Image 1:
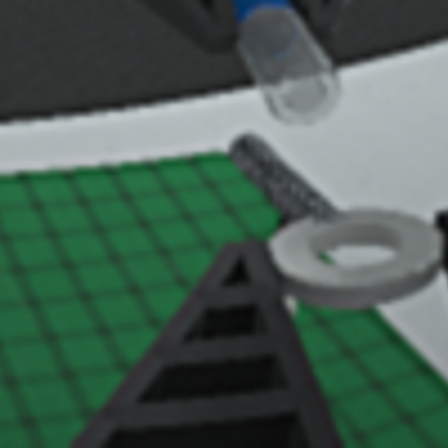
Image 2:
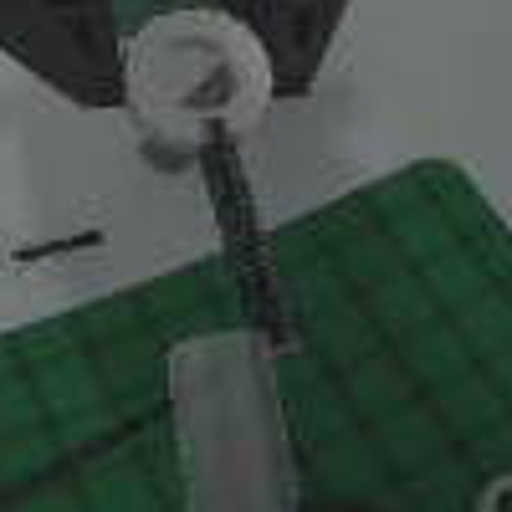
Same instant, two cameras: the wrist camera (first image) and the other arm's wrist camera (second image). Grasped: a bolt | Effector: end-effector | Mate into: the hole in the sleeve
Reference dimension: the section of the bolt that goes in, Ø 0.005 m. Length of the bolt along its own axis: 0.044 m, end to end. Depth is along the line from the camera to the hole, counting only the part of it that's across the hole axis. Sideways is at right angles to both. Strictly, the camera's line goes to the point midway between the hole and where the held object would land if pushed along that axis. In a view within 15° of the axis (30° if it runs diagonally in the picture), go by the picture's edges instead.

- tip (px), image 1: (245, 148)
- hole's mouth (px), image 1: (305, 96)
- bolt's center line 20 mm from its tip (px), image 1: (302, 204)
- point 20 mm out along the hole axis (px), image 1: (350, 170)
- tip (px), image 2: (276, 354)
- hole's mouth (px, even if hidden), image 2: (216, 346)
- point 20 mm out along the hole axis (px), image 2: (188, 180)
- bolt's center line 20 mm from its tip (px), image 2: (229, 191)
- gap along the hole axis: 1 mm
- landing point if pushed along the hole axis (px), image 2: (277, 359)
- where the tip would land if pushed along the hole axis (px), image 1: (244, 145)
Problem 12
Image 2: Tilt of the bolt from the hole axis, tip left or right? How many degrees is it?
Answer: 4.6° right
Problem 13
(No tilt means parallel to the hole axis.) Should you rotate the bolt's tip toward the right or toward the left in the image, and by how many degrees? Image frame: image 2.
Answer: Toward the left, 4.6°
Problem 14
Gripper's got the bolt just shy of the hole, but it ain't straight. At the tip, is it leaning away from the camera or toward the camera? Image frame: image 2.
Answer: Away
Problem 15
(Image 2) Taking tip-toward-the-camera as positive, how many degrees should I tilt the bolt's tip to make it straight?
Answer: 10.3 degrees
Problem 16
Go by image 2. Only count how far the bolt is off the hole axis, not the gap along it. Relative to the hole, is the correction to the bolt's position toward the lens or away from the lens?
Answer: Toward the lens
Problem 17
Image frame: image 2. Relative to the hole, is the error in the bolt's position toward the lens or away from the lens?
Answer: Away from the lens
